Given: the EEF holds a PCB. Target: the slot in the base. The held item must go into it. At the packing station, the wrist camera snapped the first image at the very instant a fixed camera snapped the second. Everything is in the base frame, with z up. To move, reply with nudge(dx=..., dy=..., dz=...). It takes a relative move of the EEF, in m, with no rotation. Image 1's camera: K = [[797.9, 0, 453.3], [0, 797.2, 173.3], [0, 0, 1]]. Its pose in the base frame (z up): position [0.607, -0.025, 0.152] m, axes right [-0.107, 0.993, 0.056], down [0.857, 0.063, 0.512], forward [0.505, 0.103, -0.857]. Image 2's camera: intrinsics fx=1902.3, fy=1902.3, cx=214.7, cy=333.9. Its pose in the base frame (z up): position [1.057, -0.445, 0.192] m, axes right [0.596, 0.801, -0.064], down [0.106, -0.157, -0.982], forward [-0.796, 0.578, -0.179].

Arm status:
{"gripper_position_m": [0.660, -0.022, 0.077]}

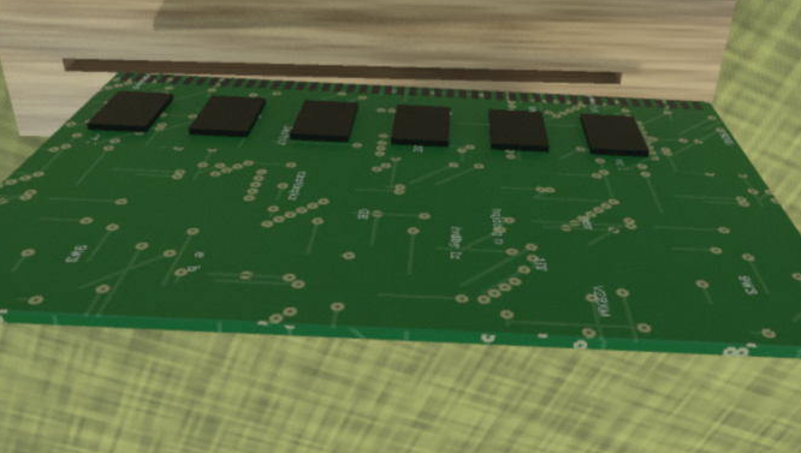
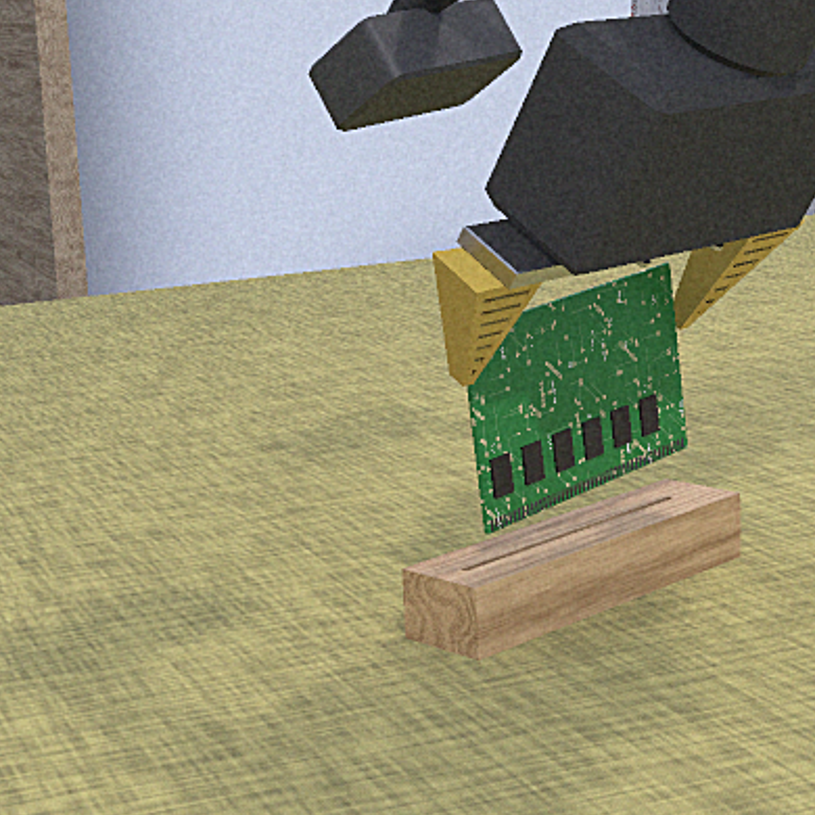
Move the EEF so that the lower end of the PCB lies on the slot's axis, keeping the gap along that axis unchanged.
nudge(dx=0.002, dy=-0.011, dz=0.000)
